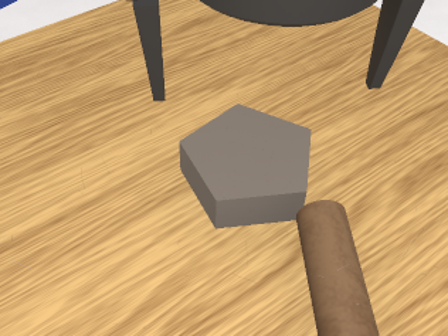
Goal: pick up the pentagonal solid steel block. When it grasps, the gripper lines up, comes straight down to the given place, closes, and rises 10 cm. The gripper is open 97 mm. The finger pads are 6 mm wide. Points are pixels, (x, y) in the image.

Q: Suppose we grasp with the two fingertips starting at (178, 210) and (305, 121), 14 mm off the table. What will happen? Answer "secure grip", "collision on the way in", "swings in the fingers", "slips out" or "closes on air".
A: secure grip
